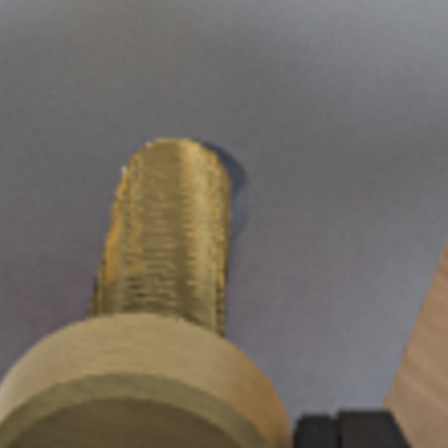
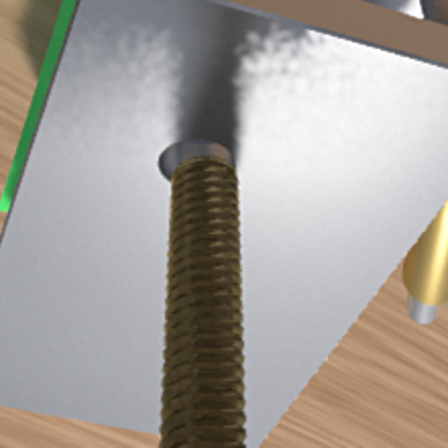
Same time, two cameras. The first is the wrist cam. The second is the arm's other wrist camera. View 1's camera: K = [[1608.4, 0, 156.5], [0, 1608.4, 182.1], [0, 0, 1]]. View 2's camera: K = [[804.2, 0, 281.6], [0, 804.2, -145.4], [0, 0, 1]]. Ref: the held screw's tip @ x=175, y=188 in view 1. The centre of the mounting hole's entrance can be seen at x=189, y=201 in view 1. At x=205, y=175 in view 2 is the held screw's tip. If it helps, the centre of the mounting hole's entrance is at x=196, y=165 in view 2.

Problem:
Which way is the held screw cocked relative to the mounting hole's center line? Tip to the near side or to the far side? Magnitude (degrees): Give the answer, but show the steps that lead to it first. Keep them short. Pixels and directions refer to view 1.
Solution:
Tip at x=175, y=188
30 mm back along its center line: x=147, y=386
If it were straight, that would be at x=191, y=396
The difference has a component of 13.1 px to the near side
At about 16.64 px/mm, that's 13.1 / 16.64 = 0.8 mm
Its back end leans asin(0.8 / 30) = 2° that way, so its tip points to the far side
Final answer: Far side, 2°

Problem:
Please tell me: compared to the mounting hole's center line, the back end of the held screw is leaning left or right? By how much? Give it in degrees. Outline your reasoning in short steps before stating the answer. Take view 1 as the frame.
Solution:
Tip at x=175, y=188
30 mm back along its center line: x=147, y=386
If it were straight, that would be at x=191, y=396
The difference has a component of 42.9 px left
At about 18.84 px/mm, that's 42.9 / 18.84 = 2.3 mm
Its back end leans asin(2.3 / 30) = 4° that way, so its tip points right
Final answer: Left, 4°

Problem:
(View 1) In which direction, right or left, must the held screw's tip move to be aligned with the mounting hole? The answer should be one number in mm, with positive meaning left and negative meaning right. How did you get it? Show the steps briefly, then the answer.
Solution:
Tip at x=175, y=188, mounting hole at x=189, y=201
Gap along the axis ≈ 0.4 mm
Pushed straight in, it lands at x=174, y=186
Its miss has a component of 12.9 px left
Scale that way ≈ 14.11 px/mm
Offset = 12.9 / 14.11 = 0.9 mm
Final answer: -0.9
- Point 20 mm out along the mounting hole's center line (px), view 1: x=201, y=327
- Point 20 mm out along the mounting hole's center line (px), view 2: x=177, y=341
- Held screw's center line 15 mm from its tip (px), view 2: x=204, y=303
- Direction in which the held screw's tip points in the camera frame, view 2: [-0.07, -0.54, 0.84]
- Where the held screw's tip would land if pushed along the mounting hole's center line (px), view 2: x=205, y=172

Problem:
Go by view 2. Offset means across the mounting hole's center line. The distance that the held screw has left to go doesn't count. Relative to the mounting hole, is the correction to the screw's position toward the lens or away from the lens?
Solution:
Toward the lens

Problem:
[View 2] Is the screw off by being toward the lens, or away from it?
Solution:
Away from the lens, 1.1 mm.
